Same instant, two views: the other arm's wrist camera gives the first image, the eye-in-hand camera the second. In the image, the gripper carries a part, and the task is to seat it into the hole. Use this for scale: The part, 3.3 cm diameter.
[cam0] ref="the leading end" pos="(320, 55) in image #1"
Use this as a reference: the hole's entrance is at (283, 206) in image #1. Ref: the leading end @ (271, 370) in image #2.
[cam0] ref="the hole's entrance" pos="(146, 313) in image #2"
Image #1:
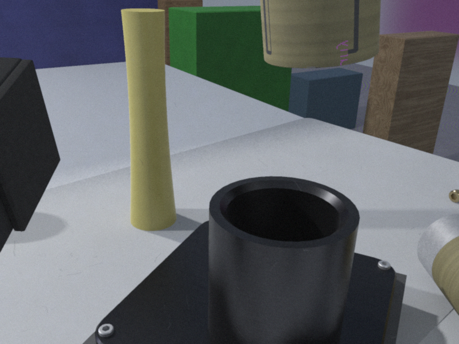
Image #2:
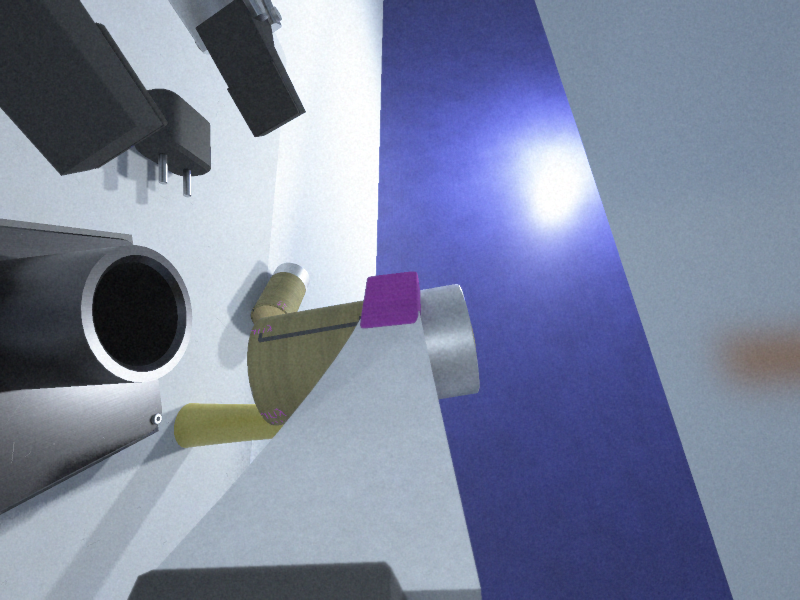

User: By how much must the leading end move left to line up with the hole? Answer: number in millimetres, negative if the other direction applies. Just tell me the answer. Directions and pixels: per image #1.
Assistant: 6.6

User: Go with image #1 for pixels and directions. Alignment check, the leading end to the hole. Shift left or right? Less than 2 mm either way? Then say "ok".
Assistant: left

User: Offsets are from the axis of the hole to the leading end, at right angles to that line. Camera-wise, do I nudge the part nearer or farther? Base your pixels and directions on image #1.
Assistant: nearer

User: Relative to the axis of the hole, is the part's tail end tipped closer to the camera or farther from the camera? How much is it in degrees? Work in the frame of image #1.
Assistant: closer, 3°

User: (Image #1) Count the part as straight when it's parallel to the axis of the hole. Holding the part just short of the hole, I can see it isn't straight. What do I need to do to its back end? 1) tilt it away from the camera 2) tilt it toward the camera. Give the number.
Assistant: 1

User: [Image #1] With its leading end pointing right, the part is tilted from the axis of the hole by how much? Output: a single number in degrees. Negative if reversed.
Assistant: 7

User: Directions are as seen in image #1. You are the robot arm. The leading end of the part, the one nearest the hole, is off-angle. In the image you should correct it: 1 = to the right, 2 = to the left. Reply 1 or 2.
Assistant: 2
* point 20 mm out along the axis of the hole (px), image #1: (288, 143)
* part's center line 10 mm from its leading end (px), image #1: (319, 20)
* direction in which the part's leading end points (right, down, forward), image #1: [0.10, 0.90, 0.43]
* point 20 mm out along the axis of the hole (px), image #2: (202, 308)
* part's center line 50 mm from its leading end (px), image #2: (431, 343)
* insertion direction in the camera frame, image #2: [-0.99, 0.08, 0.14]
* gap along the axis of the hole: 41.0 mm
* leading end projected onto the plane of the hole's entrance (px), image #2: (152, 378)
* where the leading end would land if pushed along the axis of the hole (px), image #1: (307, 180)

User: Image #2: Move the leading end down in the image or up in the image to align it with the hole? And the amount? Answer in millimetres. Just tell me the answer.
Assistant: up, 21.0 mm

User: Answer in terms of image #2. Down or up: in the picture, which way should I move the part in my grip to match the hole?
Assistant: up

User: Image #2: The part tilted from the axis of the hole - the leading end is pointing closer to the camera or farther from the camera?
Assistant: closer
